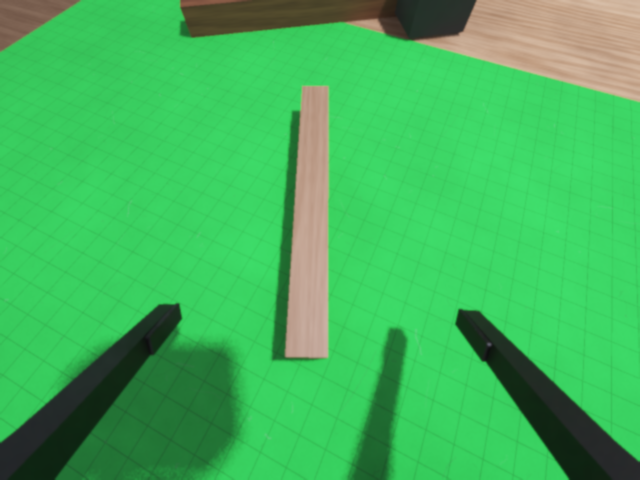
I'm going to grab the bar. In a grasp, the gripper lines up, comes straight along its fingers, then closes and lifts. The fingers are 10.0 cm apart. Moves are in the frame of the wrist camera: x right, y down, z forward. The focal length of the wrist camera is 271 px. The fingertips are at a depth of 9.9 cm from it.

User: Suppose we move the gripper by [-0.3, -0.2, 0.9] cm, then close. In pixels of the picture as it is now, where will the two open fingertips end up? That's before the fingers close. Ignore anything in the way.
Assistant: [186, 299] and [437, 304]

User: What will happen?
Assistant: The fingers miss it, and close on air.

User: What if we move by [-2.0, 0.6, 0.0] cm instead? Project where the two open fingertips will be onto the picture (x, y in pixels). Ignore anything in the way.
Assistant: [127, 326] and [402, 331]

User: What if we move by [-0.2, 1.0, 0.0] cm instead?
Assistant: [175, 338] and [450, 344]

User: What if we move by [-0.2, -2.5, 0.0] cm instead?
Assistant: [176, 242] and [451, 247]

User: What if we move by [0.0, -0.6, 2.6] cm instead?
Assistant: [209, 282] and [428, 286]

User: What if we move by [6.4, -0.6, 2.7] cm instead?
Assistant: [349, 282] and [564, 286]

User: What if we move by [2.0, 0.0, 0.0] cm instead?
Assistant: [236, 310] and [510, 316]
